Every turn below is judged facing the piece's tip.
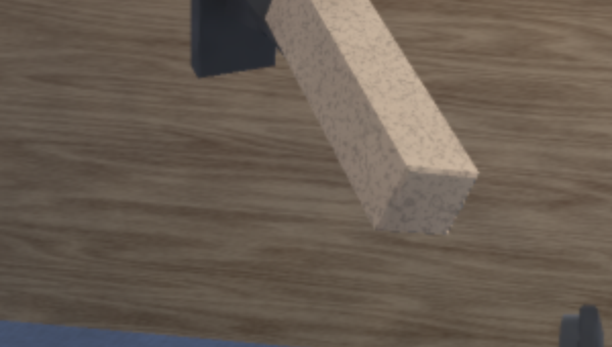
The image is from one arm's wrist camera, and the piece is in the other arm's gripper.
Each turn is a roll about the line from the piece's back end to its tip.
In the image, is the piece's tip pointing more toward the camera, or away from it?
toward
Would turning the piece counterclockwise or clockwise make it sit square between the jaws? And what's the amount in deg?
counterclockwise, 17.1°
